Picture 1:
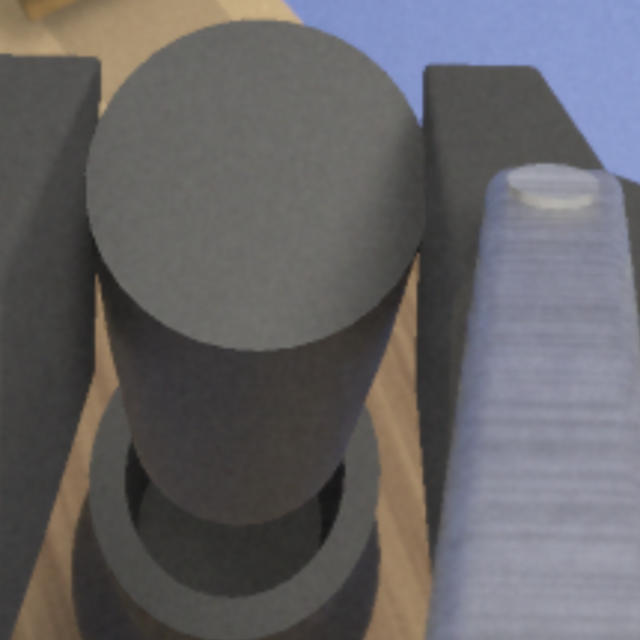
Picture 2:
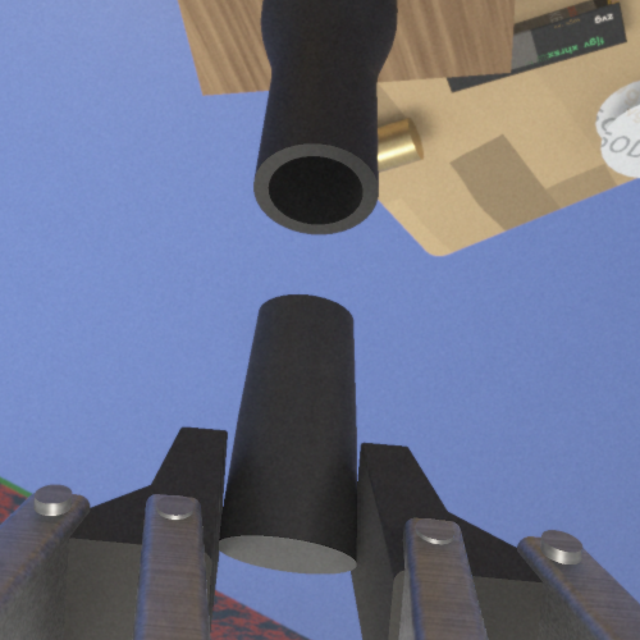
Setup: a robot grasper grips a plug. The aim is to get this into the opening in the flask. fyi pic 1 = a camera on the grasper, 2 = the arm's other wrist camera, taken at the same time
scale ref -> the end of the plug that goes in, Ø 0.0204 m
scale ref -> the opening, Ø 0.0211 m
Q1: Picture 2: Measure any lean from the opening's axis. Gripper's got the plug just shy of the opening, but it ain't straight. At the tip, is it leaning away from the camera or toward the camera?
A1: Toward

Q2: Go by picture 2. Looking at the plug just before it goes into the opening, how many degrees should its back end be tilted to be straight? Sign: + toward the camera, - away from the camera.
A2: +9°

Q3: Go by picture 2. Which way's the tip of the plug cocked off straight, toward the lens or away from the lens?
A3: Toward
